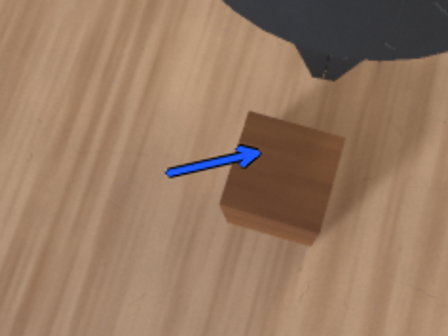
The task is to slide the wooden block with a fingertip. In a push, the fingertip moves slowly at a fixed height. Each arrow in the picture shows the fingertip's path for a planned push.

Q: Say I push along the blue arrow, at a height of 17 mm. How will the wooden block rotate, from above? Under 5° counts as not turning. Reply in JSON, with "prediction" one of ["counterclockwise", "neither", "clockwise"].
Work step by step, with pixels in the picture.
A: The push goes from [169, 172] to [256, 153].
In the picture, it goes mostly right.
The center of mass is at [282, 183].
The push's line passes above the center of mass.
Pushing right, above the center of mass, turns it clockwise.
Answer: {"prediction": "clockwise"}
